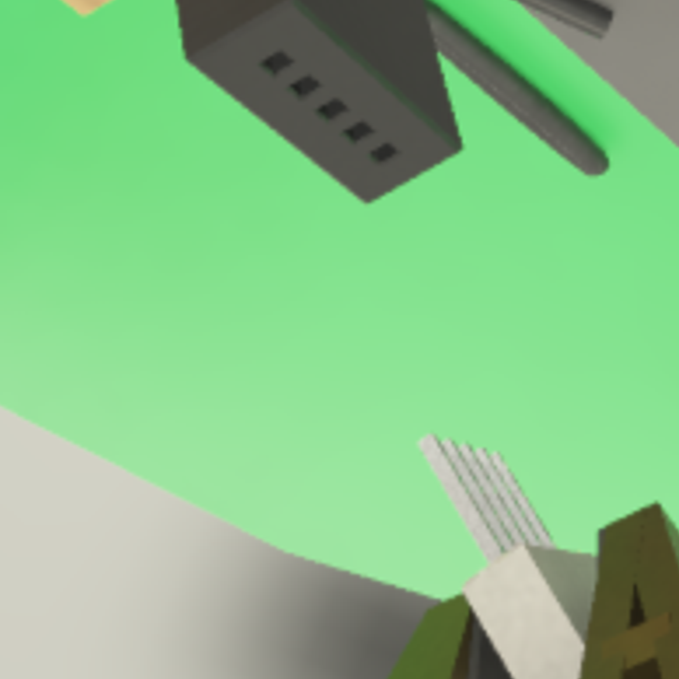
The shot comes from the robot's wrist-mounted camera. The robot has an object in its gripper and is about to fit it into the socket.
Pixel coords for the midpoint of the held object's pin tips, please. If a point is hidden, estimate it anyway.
[460, 448]
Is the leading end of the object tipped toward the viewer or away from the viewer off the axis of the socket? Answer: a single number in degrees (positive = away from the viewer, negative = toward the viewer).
-15
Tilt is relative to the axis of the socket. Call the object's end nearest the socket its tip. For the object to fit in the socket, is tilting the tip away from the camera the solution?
Yes
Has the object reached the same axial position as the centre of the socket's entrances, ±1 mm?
no
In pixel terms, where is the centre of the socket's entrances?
[332, 111]
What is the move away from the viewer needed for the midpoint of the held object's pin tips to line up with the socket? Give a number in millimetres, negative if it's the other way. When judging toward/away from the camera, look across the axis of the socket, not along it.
-4.3
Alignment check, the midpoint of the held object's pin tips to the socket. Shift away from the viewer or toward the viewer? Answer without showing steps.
toward
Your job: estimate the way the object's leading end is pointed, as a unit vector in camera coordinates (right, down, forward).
[-0.54, -0.74, 0.40]
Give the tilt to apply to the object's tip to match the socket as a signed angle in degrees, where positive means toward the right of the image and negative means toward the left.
+17°
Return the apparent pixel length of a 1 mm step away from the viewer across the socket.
8.9
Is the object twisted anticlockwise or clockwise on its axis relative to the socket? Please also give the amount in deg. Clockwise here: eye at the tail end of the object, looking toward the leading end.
5° clockwise
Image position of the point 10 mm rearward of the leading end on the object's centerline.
[540, 580]
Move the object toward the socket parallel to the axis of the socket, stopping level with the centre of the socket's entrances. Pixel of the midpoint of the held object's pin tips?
[385, 136]
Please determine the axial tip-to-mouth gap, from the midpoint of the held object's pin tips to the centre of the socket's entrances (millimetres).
27.1
